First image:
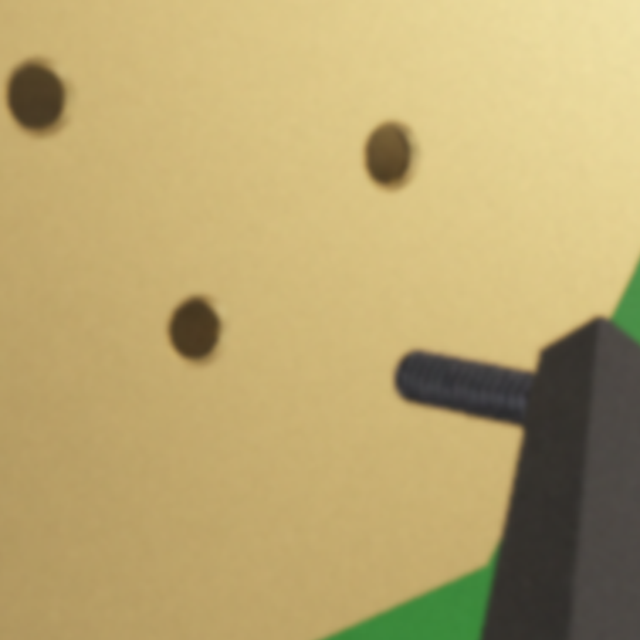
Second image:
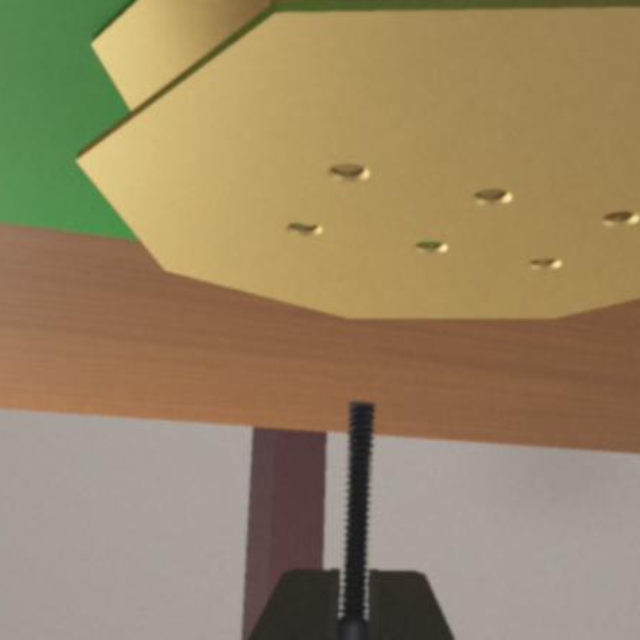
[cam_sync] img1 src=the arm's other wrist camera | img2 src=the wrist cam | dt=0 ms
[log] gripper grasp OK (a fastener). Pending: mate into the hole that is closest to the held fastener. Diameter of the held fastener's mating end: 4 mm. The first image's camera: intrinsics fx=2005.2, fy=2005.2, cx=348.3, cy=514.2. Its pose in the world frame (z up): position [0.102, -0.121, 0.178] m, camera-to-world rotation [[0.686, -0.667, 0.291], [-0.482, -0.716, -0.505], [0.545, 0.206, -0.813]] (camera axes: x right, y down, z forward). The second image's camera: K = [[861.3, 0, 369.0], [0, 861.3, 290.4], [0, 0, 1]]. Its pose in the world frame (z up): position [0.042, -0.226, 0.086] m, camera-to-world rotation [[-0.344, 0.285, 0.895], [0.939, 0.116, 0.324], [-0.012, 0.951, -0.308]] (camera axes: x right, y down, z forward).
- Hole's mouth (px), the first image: [198, 331]
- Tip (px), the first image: [412, 376]
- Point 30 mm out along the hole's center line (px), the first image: [398, 385]
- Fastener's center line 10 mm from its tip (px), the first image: [504, 394]
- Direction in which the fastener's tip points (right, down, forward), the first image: [-0.58, -0.18, 0.79]
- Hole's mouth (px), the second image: [348, 173]
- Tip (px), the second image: [362, 403]
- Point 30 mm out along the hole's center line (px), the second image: [343, 368]
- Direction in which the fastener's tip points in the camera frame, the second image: [0.04, -0.96, 0.27]
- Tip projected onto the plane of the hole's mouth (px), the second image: [365, 173]
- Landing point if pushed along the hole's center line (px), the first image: [176, 314]
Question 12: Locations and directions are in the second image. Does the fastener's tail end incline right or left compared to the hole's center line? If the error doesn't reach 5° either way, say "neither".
neither
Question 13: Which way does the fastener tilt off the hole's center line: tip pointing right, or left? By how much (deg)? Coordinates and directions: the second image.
Right, 1°
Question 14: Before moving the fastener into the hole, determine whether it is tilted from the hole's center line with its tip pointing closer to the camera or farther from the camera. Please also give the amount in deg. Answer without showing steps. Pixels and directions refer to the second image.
Closer, 2°
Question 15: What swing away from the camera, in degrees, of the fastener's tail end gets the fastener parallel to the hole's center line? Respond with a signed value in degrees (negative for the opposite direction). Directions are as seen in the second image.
-2
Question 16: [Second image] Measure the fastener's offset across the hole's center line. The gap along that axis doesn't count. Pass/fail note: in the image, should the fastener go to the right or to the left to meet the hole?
To the left
